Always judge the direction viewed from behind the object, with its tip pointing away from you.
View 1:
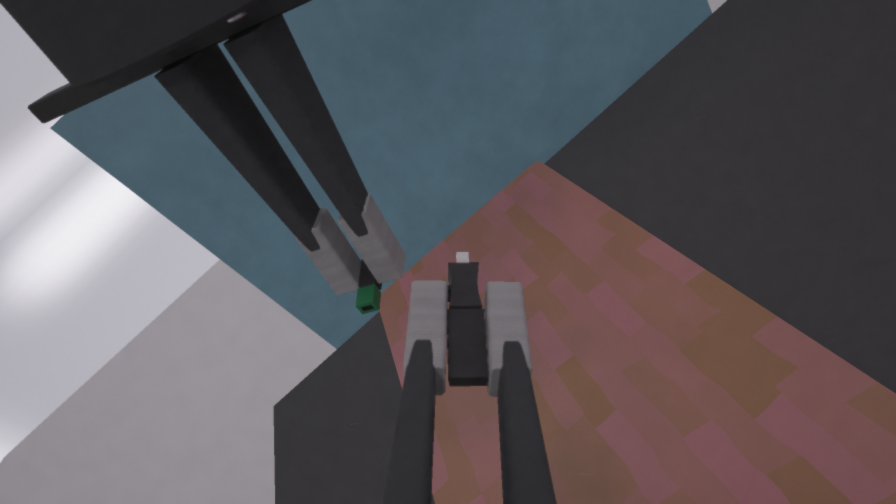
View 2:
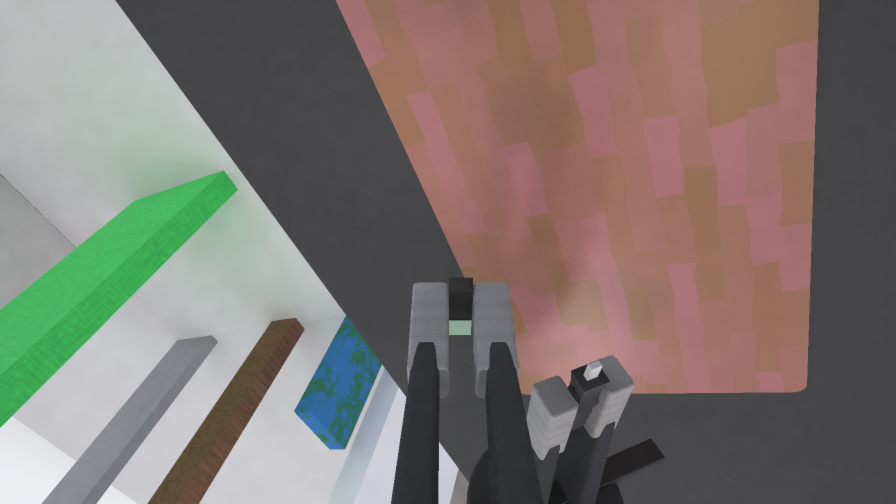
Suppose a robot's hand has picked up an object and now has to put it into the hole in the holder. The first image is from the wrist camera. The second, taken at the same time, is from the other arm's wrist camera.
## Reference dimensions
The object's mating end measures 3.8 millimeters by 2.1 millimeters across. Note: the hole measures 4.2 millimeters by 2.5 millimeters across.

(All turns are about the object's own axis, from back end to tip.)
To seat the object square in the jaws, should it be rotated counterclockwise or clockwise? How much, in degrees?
0°
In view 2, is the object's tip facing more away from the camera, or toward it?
toward
